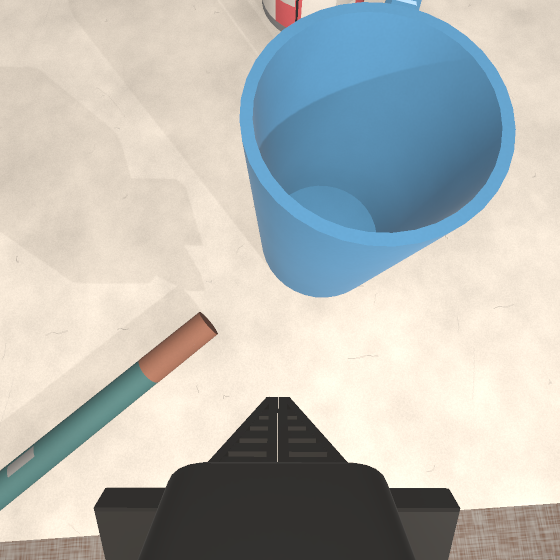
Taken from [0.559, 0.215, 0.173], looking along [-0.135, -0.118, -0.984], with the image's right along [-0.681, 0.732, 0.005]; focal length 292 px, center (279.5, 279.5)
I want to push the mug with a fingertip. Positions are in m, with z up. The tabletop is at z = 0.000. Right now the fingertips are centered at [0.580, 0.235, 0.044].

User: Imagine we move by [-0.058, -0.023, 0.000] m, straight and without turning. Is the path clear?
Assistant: No

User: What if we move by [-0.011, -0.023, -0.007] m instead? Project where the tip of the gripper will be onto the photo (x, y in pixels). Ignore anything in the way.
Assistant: [257, 345]

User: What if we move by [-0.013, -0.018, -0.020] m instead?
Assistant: [269, 348]

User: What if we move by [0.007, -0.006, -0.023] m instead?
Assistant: [260, 395]

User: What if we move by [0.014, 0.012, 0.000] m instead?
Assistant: [275, 450]

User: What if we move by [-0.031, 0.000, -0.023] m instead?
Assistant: [320, 344]

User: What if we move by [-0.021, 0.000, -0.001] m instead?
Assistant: [311, 365]

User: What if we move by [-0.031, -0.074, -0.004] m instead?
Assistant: [209, 239]
